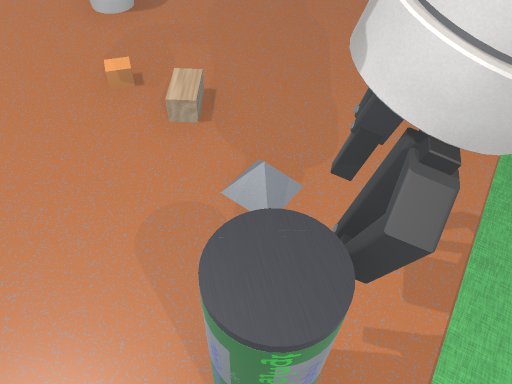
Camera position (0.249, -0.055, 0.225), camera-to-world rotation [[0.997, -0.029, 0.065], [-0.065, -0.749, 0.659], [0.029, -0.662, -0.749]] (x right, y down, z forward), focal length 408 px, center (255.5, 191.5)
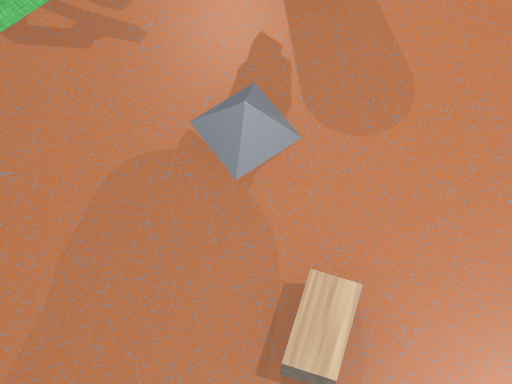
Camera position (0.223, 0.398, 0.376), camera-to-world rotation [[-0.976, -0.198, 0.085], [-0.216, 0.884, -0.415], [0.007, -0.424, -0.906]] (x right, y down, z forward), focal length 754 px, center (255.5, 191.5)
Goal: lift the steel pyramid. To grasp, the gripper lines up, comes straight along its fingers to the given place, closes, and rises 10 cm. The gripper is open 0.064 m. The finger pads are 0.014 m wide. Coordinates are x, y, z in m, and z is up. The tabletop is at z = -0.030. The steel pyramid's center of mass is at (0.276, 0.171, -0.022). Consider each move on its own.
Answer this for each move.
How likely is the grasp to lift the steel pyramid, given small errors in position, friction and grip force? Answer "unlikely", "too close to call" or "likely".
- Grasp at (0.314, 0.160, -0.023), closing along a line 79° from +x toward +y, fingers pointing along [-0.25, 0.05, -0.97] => unlikely
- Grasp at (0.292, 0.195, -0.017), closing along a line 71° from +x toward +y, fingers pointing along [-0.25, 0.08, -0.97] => unlikely
